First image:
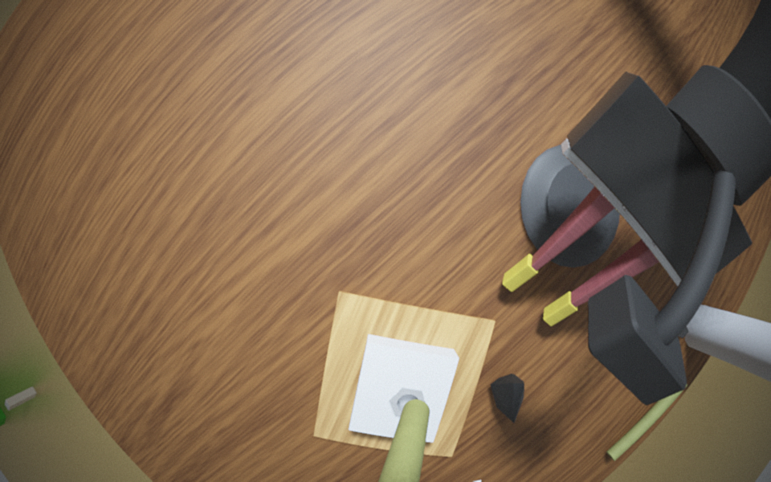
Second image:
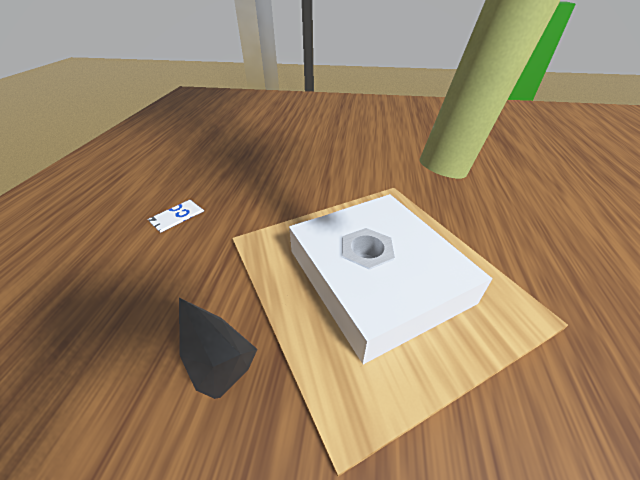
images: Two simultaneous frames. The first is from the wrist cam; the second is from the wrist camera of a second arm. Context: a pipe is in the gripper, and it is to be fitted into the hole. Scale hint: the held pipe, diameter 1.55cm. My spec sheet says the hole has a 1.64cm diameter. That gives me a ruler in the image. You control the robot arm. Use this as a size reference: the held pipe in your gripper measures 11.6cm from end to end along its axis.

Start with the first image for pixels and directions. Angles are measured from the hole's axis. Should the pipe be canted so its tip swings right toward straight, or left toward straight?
Left
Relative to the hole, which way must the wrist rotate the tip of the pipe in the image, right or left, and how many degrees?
Left, 11 degrees
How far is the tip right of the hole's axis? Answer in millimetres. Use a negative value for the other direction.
+4.3
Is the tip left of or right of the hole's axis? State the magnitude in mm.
4.3 mm right
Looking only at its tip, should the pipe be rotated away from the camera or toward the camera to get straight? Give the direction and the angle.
Toward the camera, 6°
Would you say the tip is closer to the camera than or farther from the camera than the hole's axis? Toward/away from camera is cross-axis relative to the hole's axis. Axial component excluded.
closer
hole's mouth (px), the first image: [408, 403]
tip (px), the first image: [416, 411]
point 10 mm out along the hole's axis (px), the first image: [409, 410]
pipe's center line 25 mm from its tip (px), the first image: [411, 433]
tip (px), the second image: [442, 166]
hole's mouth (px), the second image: [367, 246]
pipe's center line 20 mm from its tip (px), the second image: [473, 101]
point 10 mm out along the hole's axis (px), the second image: [369, 231]
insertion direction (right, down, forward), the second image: [0.01, 0.74, 0.67]
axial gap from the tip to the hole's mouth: 54.7 mm
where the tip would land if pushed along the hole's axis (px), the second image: [410, 277]
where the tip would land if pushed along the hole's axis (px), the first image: [408, 372]
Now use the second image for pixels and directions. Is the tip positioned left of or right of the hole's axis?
right
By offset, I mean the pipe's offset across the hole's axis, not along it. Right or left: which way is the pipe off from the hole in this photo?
It's off to the right.
